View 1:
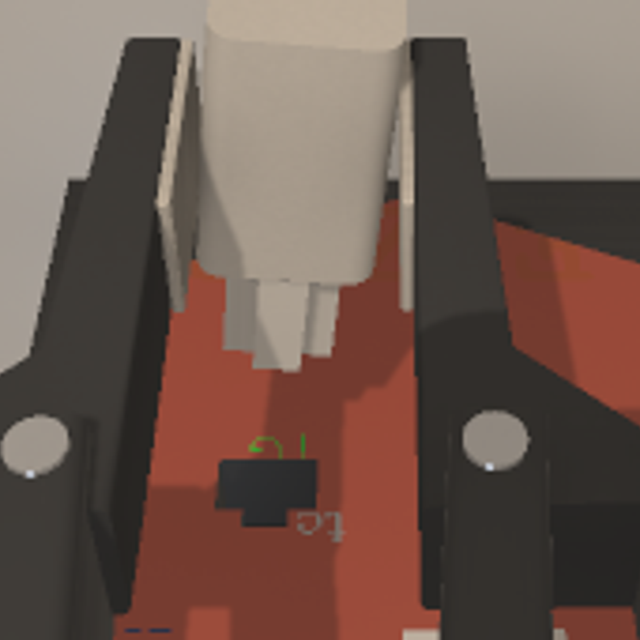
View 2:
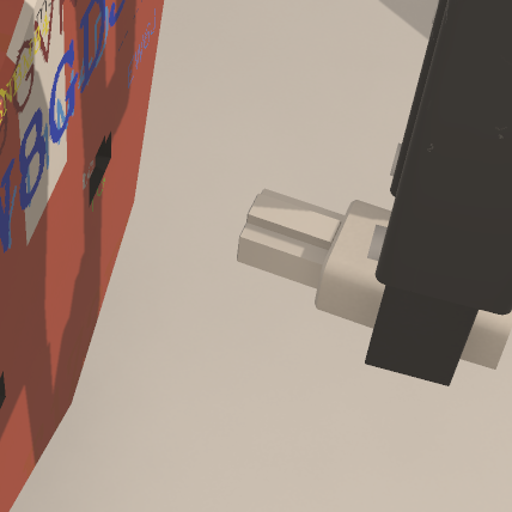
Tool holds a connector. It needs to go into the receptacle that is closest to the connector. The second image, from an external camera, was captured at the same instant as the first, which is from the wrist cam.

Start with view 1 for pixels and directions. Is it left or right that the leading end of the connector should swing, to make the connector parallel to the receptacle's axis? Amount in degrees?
6 degrees right
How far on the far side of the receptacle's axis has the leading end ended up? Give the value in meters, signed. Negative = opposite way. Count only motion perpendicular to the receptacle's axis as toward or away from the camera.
0.0013
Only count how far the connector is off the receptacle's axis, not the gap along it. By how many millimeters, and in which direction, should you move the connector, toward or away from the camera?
1.3 mm toward the camera
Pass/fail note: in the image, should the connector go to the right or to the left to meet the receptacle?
To the left
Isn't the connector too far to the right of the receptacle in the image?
Yes
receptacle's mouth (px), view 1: x=267, y=484
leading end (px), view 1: x=278, y=330
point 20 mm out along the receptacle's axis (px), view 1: x=257, y=383
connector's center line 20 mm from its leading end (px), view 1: x=289, y=205
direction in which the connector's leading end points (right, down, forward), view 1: [-0.13, 0.74, 0.66]
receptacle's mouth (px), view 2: x=100, y=168
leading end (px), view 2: x=249, y=224
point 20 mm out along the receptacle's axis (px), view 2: x=212, y=196
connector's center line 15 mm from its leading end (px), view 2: x=333, y=252
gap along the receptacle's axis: 0.0274 m
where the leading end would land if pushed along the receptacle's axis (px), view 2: x=95, y=185
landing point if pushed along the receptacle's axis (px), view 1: x=289, y=472
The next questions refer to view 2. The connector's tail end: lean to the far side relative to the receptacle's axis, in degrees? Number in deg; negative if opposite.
-4
